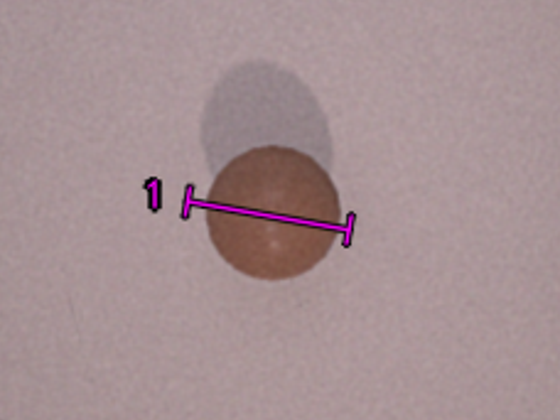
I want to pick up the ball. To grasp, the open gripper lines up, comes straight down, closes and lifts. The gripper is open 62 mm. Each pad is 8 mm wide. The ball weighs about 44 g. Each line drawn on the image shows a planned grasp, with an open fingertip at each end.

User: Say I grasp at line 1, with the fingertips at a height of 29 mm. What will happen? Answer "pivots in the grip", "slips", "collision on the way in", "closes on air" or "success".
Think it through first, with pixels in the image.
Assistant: Open fingertips: (187, 201) and (348, 229)
Way in: clear.
The fingers overlap it by 23 mm from their tips.
Width at the pads: 50 mm
Once gripped, the pads press on it about 10° from head-on.
Weight: about 44 g
Center of mass: (273, 213), 0 mm horizontally from the middle of where it's gripped
The pads can hold that.
Answer: success
